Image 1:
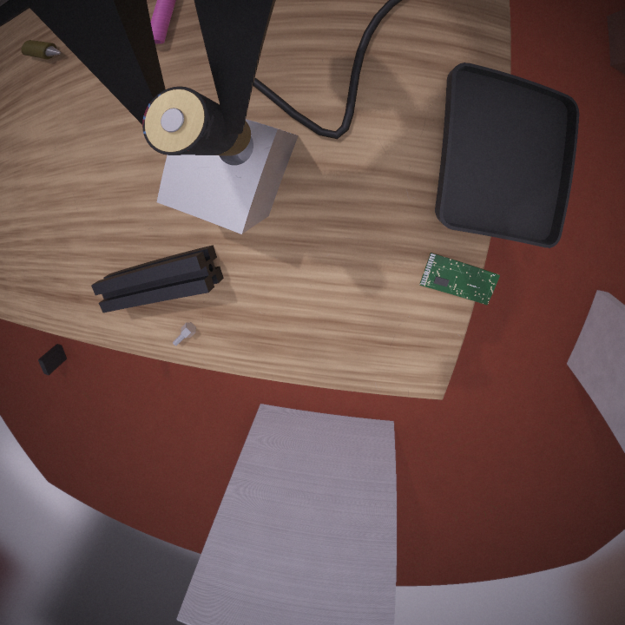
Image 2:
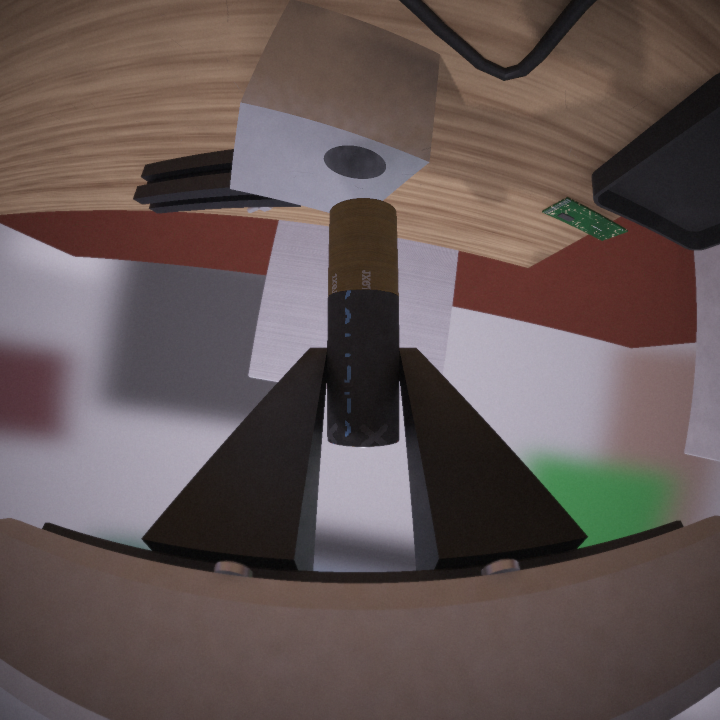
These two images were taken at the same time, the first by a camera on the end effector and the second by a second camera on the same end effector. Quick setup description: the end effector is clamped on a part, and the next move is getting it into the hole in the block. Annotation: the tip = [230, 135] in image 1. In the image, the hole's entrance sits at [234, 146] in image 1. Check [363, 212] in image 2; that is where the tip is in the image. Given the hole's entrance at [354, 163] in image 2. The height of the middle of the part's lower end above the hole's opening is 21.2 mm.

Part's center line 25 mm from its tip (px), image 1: [216, 131]
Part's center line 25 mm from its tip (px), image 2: [363, 288]
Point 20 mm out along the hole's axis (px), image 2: [344, 212]
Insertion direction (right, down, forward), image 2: [0.16, -0.99, 0.04]
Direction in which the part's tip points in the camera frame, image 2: [0.00, -1.00, 0.05]
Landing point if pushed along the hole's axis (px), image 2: [372, 158]
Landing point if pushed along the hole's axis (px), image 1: [245, 137]
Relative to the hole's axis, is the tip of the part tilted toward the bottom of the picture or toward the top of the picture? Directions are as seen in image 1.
Down
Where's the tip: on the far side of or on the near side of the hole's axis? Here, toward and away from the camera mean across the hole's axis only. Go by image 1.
Near side
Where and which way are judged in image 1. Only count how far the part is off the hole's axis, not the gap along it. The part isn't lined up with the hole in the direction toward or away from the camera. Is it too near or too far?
Too near
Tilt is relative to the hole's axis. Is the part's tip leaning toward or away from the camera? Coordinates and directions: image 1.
It's leaning away from the camera.
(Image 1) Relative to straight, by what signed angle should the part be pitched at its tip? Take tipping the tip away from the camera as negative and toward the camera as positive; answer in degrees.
+9°
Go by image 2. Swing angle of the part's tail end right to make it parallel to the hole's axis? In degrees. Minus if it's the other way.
-9
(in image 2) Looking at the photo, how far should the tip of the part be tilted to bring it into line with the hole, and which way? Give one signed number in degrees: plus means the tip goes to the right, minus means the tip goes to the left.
9°
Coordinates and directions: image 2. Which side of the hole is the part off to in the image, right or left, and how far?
Right, 5.7 mm
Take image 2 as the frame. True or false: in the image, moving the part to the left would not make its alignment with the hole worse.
True
